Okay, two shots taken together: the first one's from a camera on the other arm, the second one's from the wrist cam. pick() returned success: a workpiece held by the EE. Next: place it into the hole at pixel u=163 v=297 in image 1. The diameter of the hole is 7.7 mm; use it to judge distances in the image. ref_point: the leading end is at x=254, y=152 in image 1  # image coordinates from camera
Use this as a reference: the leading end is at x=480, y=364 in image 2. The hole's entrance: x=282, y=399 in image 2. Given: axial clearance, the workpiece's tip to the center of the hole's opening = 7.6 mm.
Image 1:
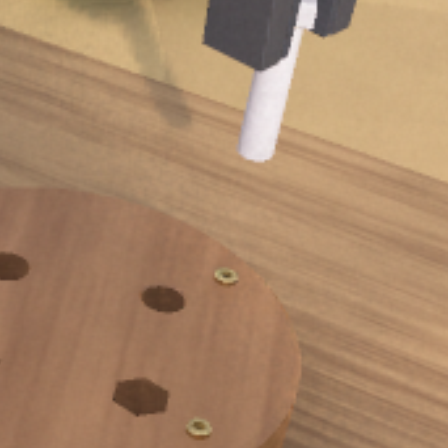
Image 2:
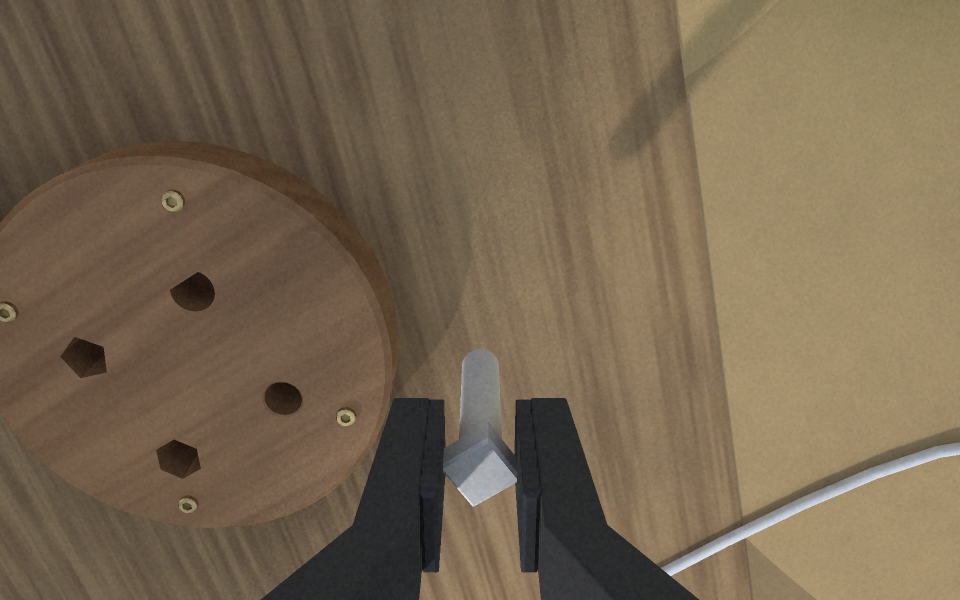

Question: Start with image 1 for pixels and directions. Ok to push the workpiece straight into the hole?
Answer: Not yet. Shift the workpiece 11 mm left and 41 mm to the near side. Then guide it straight in.
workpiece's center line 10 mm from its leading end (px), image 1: x=265, y=107
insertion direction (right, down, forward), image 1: [-0.04, 0.78, 0.62]
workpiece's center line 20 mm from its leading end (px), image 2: x=480, y=423
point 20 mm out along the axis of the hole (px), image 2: x=256, y=457
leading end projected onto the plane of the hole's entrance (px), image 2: x=480, y=346
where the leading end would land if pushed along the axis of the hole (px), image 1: x=247, y=185
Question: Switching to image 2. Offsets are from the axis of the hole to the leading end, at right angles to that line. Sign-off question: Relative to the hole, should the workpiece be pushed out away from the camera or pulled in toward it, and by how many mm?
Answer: Out away from the camera, 22 mm
